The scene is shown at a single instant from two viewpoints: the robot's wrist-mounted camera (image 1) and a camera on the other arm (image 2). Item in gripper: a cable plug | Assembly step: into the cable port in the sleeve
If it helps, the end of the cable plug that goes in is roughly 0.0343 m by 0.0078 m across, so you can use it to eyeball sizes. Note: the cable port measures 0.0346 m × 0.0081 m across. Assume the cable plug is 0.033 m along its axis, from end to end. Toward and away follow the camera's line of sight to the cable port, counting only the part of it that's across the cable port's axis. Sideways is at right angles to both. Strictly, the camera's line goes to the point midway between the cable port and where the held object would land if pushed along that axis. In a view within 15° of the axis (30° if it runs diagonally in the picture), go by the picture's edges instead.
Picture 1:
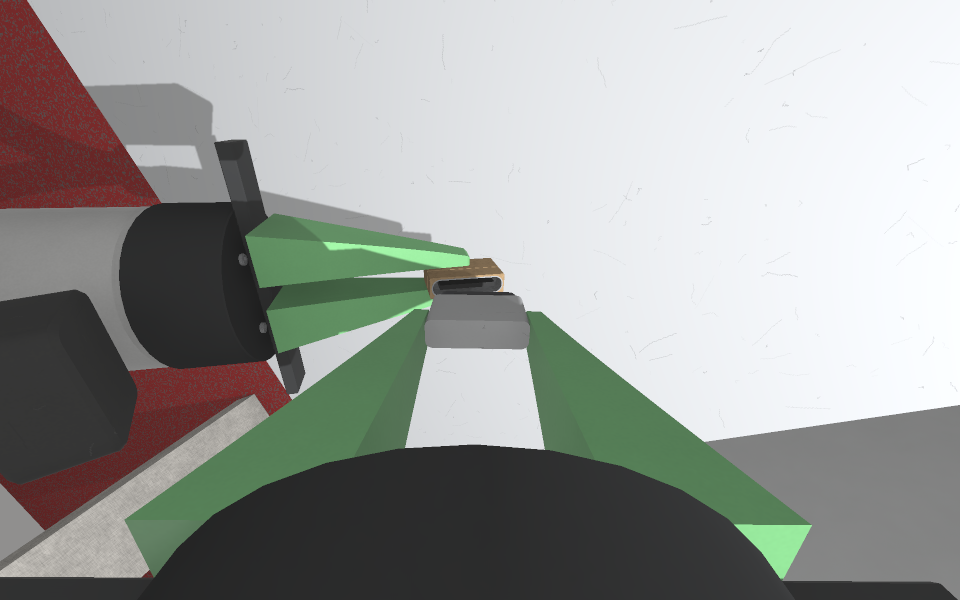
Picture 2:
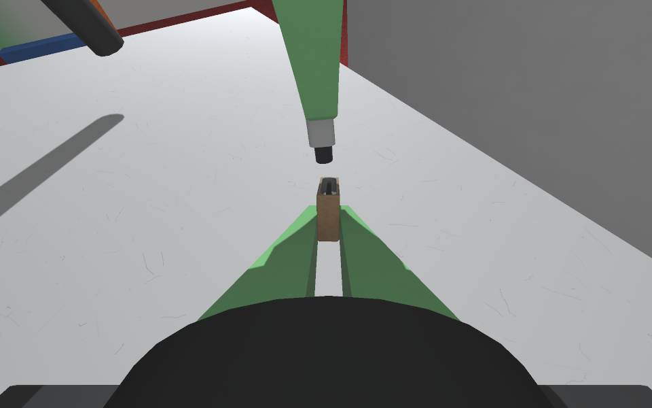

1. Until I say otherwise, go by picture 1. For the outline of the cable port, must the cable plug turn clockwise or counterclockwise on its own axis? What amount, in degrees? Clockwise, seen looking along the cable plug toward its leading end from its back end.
clockwise, 1 degree

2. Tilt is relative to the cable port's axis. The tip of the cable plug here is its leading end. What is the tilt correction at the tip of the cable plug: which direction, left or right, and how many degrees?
Left, 11°

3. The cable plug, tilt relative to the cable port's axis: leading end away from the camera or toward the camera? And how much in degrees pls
away, 12 degrees

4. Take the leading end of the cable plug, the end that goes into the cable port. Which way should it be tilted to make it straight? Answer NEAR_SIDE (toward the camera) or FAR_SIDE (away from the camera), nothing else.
NEAR_SIDE

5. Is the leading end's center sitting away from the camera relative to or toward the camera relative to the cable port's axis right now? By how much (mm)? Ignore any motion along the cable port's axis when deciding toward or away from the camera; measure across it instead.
toward, 2 mm
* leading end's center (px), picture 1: (477, 299)
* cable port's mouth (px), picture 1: (468, 286)
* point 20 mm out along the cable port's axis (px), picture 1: (479, 305)
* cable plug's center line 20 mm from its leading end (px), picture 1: (477, 319)
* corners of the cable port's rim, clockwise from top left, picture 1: (433, 281), (501, 276), (500, 291), (433, 296)
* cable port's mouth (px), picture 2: (328, 185)
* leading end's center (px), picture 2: (324, 149)
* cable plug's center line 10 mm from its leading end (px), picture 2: (322, 129)
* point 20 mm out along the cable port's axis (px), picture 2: (329, 146)
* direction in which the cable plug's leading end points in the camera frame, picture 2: [0.09, 0.82, 0.57]
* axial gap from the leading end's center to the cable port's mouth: 19 mm
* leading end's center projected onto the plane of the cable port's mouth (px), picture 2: (324, 185)
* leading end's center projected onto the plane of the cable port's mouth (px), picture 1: (467, 282)
